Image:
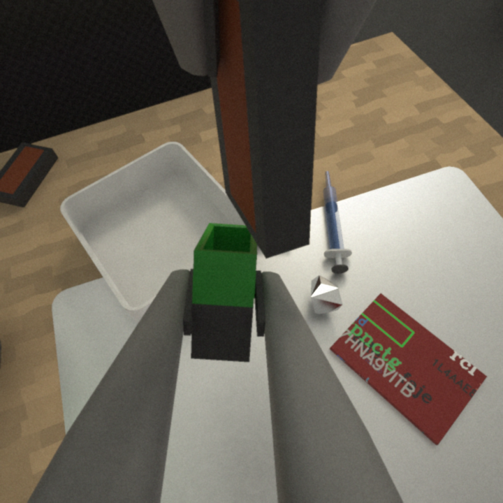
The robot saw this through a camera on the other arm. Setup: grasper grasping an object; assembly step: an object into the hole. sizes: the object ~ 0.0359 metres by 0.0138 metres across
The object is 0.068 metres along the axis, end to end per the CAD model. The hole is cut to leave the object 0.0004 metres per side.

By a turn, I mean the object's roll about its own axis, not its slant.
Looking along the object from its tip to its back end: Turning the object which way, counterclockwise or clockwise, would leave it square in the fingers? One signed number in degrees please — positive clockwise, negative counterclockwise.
-24

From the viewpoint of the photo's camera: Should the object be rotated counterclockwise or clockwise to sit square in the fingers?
Clockwise

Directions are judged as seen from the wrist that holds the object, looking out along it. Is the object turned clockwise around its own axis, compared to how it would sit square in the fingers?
No

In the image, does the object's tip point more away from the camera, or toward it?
Away
